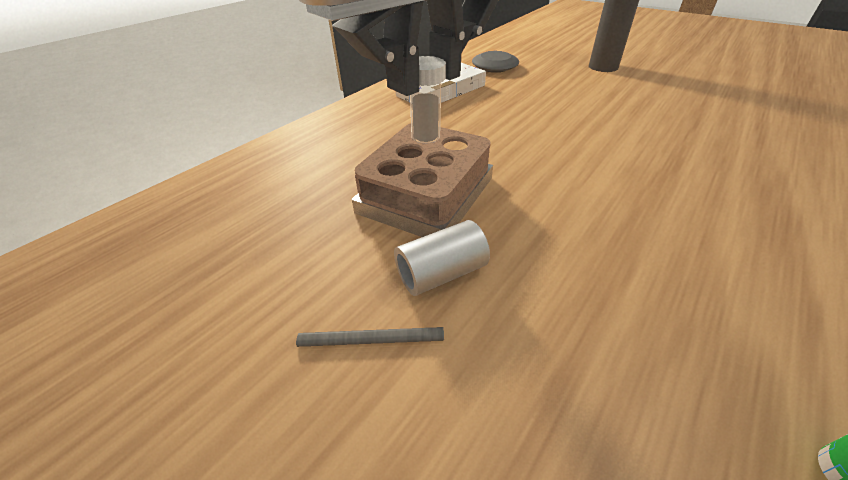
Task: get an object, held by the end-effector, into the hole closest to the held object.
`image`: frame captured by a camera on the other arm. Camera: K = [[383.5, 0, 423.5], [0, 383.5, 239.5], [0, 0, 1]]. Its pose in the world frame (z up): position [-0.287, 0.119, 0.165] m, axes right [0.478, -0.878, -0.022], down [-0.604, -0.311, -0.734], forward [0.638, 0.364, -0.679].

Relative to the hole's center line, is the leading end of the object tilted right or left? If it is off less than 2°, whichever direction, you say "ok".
ok
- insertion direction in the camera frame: [0.02, 0.73, 0.68]
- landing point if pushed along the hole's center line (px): [426, 178]

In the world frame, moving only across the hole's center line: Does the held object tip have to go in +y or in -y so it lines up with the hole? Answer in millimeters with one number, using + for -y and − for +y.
-3
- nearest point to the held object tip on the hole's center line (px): [422, 136]
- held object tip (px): [425, 137]

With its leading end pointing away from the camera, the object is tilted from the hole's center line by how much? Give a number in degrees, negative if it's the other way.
0.2

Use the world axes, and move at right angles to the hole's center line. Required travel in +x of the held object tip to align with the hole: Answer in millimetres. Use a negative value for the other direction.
1

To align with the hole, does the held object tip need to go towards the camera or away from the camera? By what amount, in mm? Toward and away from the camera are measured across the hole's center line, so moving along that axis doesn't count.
away, 2 mm

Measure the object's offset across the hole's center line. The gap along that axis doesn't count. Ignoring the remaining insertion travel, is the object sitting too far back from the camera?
No.

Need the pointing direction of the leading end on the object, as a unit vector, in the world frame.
[0.00, 0.01, -1.00]

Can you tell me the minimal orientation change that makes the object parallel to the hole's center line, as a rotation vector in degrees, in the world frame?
[-1, 0, 0]
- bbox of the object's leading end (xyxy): [412, 131, 438, 143]

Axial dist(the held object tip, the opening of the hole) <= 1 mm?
no
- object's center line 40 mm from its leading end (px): [425, 76]

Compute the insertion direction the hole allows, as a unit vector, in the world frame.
[0.00, 0.00, -1.00]
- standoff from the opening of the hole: 32 mm
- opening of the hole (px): [423, 176]
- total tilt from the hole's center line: 0.7°
